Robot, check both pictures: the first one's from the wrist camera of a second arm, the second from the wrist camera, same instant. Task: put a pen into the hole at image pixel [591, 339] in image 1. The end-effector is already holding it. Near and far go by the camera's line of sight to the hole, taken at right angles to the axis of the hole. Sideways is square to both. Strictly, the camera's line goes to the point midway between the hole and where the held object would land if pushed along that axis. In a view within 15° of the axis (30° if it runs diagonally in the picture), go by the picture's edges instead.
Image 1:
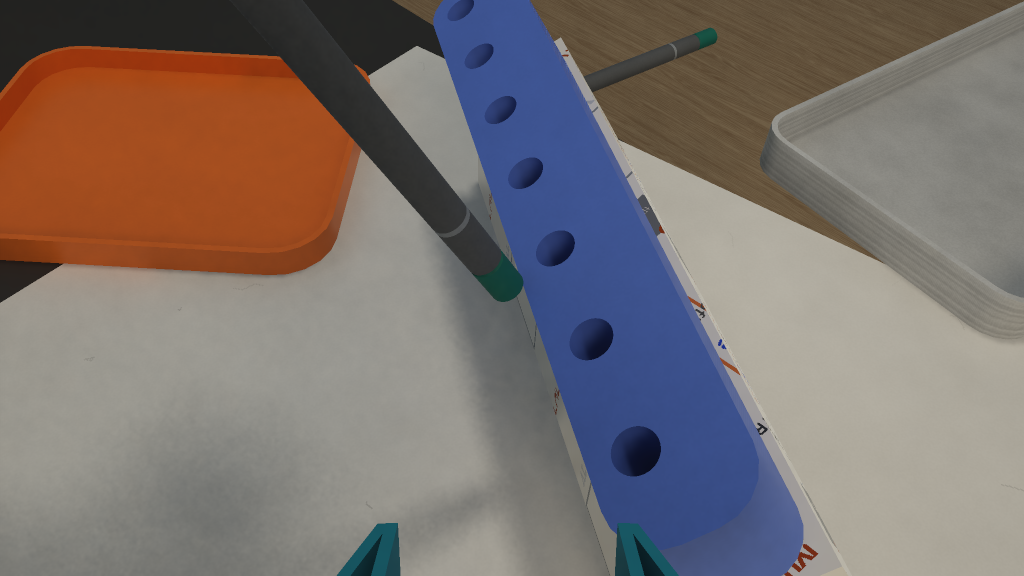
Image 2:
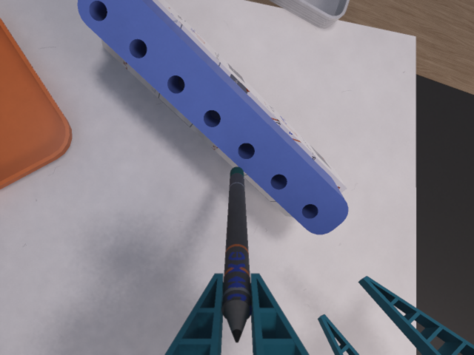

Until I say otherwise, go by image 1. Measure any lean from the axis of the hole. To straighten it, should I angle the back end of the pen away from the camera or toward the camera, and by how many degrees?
Away from the camera, 4 degrees

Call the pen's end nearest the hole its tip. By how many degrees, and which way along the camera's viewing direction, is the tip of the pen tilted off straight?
4° away from the camera

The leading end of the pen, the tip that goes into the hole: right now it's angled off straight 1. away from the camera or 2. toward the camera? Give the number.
1

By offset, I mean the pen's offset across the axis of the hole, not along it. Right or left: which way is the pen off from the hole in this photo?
It's off to the left.

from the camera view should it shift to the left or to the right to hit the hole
to the right

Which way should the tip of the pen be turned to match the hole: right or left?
Right

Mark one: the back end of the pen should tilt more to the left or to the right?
left

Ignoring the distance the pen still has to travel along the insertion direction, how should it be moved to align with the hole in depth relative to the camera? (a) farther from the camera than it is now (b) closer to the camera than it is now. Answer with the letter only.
b

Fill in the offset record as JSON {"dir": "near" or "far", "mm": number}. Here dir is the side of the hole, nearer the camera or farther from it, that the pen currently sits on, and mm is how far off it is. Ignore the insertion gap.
{"dir": "far", "mm": 26}
